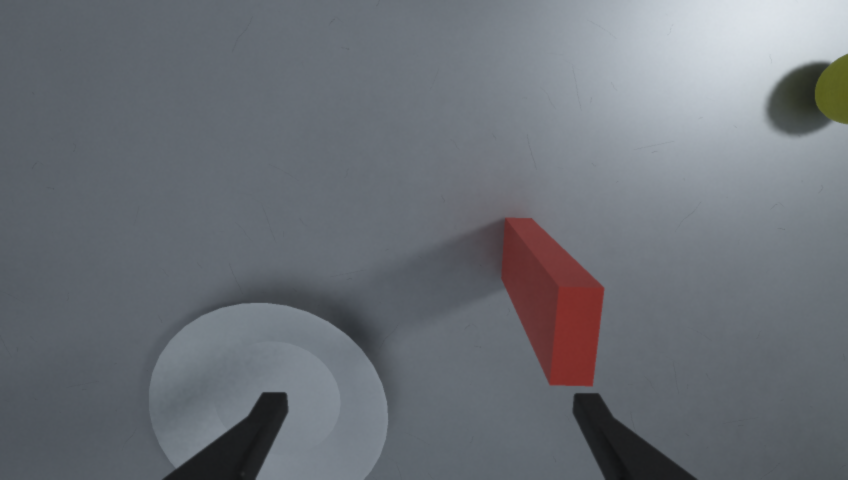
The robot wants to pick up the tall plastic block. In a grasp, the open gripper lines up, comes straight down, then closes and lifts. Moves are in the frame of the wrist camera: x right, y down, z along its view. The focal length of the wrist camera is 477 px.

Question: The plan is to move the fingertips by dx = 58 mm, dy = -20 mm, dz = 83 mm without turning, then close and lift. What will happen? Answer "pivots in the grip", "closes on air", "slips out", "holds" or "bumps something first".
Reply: holds
